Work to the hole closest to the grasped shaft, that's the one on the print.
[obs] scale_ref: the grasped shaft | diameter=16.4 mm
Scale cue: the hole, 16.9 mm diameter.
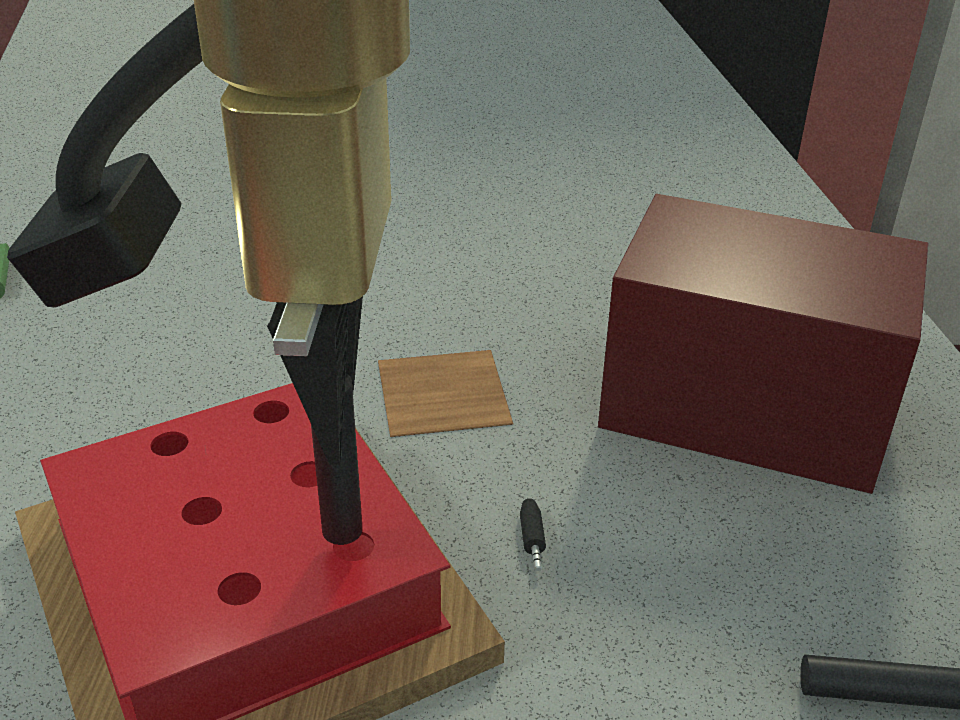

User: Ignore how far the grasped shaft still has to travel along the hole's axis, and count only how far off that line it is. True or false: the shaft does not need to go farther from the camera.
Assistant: True

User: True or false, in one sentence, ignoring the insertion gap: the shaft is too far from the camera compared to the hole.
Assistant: True, it is too far from the camera.

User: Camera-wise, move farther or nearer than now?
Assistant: Nearer

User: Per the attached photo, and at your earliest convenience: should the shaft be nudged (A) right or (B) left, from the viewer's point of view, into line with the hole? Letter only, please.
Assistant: A

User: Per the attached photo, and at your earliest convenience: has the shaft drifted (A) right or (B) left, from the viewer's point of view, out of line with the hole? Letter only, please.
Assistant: B
